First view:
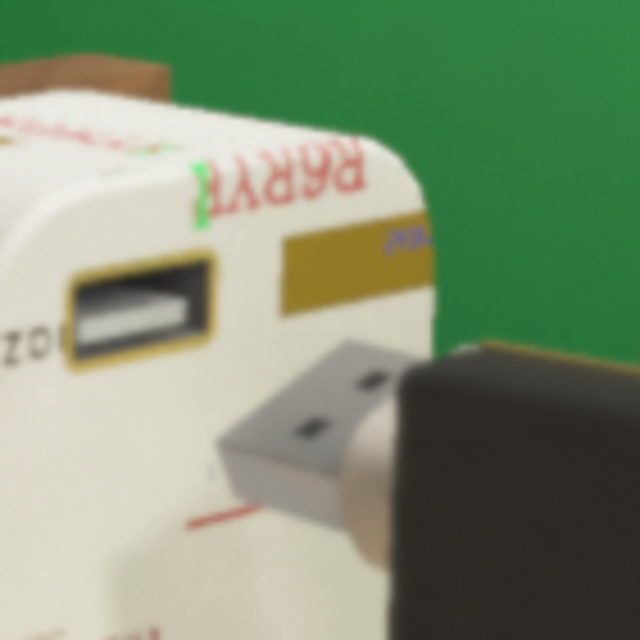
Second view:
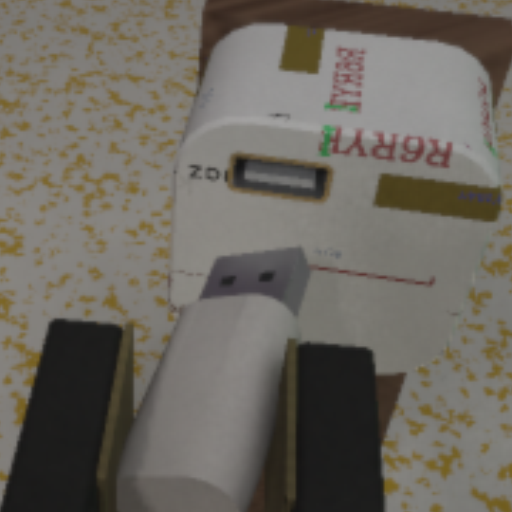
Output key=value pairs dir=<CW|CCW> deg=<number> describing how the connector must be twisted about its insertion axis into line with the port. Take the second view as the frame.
dir=CW deg=25
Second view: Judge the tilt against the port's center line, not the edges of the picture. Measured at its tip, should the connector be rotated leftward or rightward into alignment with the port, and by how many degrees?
Leftward, 7°
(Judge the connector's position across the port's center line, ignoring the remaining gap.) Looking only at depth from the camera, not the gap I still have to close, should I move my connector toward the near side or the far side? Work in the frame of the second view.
Toward the near side.
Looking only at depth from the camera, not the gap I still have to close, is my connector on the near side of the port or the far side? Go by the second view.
It's on the far side.
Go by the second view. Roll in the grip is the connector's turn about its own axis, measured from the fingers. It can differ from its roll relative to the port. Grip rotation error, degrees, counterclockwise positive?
+25°
